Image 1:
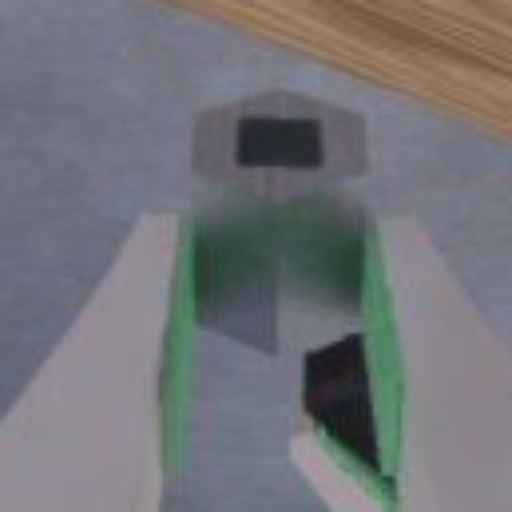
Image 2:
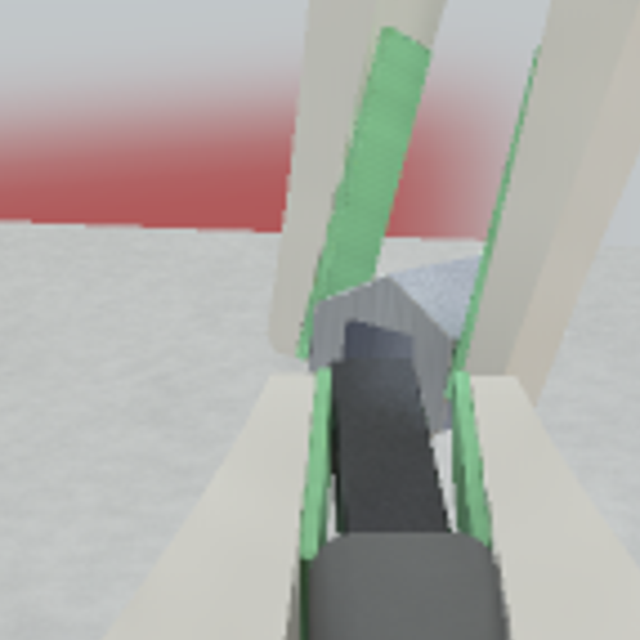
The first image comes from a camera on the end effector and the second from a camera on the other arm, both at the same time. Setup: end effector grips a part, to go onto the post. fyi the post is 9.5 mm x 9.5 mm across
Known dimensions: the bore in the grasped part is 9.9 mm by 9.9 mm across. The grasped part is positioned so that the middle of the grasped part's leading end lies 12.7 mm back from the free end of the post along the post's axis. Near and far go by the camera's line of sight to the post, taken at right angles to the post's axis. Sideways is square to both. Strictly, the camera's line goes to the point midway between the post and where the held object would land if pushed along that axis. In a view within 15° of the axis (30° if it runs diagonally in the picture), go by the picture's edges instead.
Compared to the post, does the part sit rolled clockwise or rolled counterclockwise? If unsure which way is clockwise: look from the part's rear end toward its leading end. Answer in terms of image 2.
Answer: counterclockwise
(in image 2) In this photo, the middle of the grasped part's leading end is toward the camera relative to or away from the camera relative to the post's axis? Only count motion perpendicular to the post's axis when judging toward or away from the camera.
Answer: away
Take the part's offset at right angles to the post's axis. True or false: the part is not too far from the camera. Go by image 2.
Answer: False
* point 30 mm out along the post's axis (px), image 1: x=180, y=232
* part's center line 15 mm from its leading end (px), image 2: x=439, y=348
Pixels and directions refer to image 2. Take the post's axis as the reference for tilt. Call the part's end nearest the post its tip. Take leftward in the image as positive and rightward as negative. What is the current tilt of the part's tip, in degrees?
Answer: 34°
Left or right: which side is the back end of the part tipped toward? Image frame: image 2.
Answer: Right
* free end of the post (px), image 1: x=326, y=364
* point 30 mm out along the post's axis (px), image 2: x=357, y=304
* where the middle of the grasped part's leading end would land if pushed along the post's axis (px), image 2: x=382, y=407
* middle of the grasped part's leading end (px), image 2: x=375, y=366
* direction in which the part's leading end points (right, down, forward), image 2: [-0.62, 0.12, -0.78]
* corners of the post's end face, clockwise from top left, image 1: x=301, y=350, x=351, y=329, x=352, y=378, x=300, y=399
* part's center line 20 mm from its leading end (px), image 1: x=278, y=164
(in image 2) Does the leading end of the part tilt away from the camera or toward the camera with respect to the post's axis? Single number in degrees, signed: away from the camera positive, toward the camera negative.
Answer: -17
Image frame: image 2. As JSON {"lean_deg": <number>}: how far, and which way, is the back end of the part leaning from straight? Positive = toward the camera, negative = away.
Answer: {"lean_deg": -17}
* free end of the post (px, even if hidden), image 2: x=370, y=392
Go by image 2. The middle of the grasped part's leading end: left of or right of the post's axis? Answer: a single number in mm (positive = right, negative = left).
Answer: 1.1
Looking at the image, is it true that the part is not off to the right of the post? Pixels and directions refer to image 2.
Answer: No
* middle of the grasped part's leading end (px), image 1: x=276, y=295
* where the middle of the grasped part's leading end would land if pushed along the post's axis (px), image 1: x=334, y=348
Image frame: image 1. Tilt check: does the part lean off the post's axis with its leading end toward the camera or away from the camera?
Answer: away
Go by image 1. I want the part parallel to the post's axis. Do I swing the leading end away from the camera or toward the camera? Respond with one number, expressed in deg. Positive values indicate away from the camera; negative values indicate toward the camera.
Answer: -15
